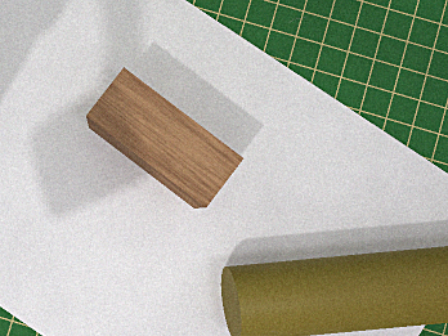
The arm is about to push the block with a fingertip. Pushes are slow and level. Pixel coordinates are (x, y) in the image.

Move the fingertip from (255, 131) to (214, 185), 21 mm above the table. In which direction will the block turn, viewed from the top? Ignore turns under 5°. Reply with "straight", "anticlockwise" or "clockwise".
clockwise
